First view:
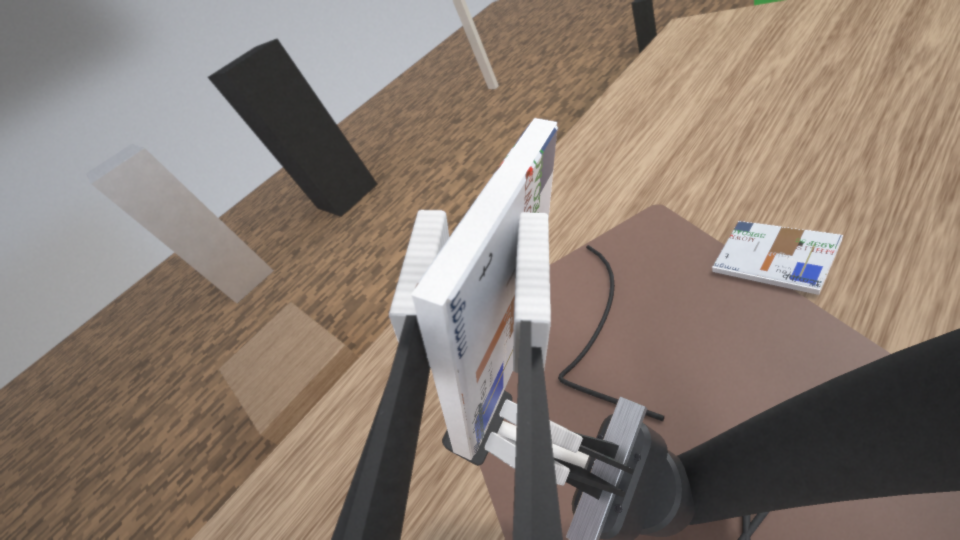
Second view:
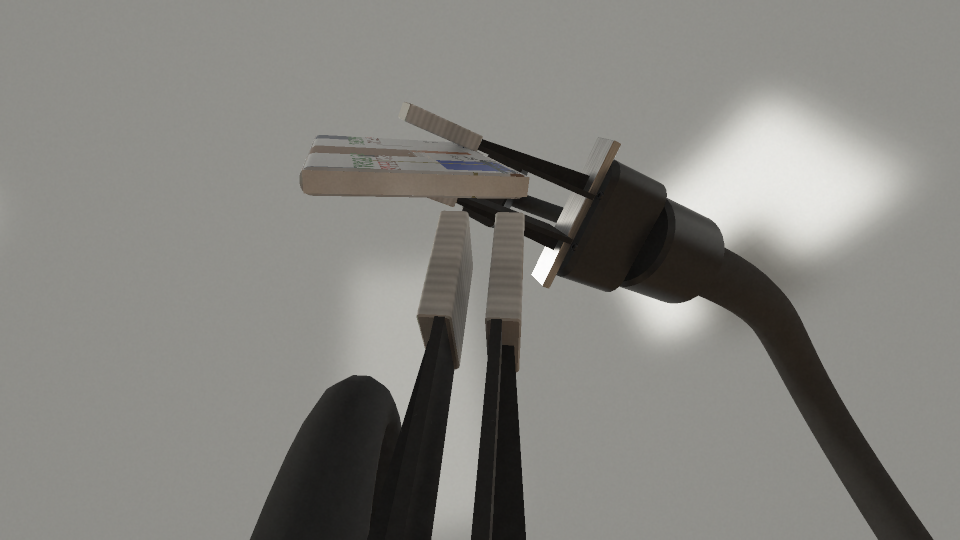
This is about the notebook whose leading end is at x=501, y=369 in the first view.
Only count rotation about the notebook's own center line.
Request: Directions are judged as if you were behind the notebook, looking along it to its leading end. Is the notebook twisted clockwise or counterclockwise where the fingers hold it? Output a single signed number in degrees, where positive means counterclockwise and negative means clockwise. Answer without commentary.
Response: -19.2
